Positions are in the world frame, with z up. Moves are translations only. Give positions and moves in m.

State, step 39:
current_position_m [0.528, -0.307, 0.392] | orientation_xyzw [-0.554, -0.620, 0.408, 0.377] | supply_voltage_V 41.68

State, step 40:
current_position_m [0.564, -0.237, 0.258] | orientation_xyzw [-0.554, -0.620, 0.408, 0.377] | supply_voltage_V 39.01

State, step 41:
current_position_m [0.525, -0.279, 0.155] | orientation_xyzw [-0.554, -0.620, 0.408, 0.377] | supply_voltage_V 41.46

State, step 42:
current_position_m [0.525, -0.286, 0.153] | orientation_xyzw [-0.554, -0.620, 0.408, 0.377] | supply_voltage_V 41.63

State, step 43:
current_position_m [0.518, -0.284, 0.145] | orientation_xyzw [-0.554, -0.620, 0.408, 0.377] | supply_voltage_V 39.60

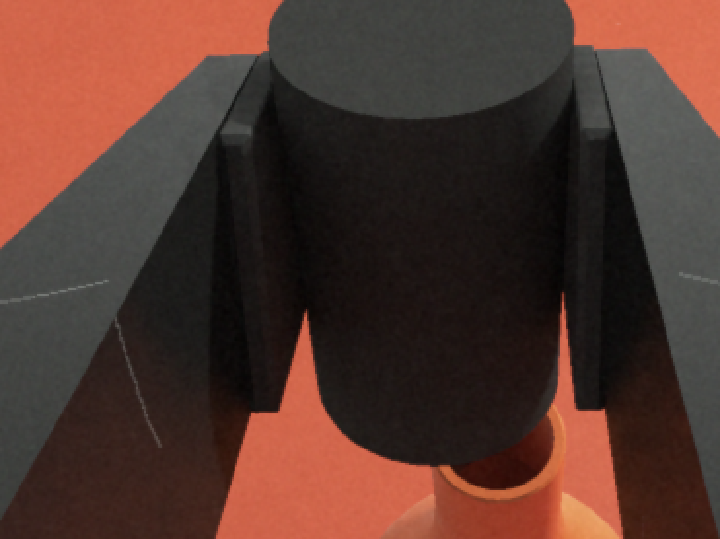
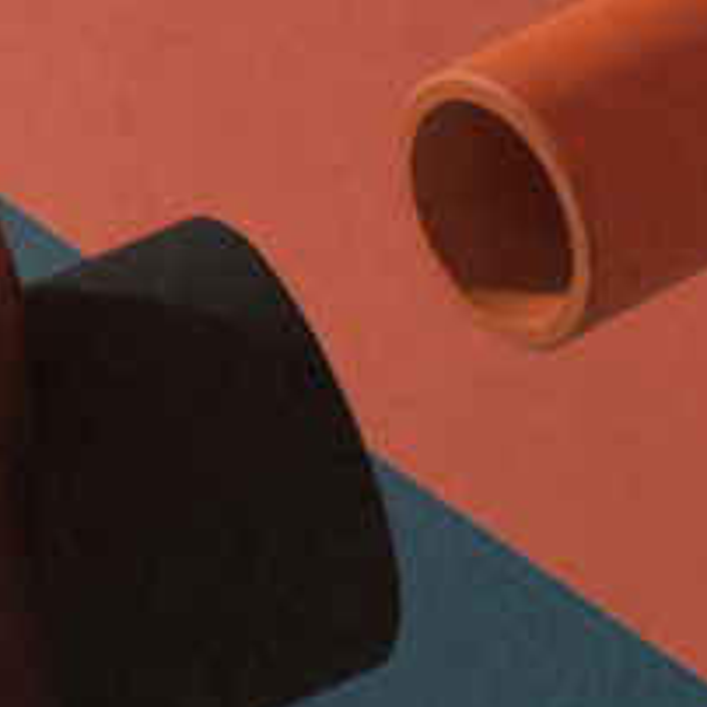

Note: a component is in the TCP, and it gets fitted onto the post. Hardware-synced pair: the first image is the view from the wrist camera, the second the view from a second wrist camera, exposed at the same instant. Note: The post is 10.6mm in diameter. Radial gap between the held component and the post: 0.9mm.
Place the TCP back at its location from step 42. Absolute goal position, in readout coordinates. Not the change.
[0.525, -0.286, 0.153]
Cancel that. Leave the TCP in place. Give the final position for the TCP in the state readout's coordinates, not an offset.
[0.518, -0.284, 0.145]
